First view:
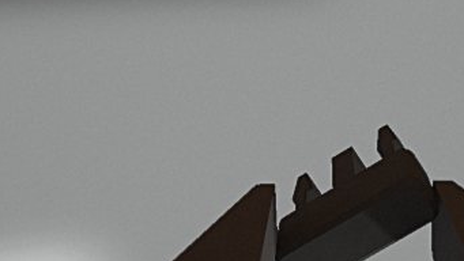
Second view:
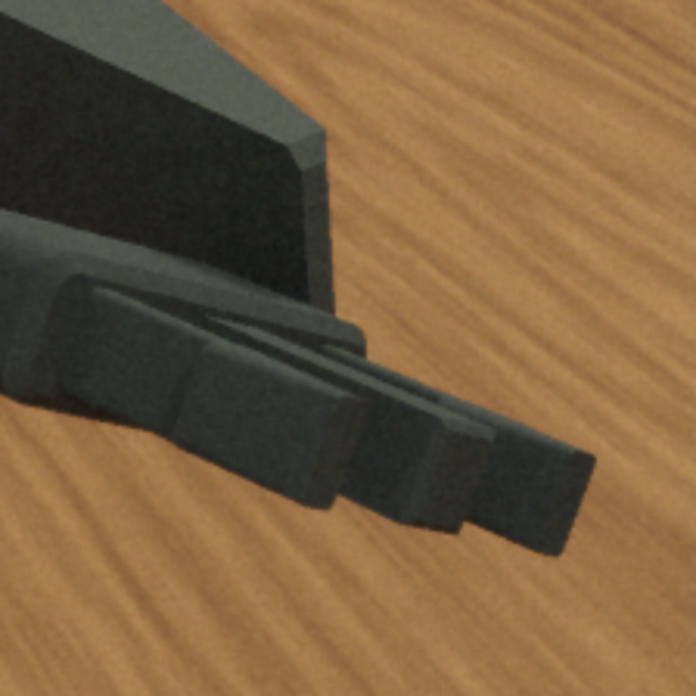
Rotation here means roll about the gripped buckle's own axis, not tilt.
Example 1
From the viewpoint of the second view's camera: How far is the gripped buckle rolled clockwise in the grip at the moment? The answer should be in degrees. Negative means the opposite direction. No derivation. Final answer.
31
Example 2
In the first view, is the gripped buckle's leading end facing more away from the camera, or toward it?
away
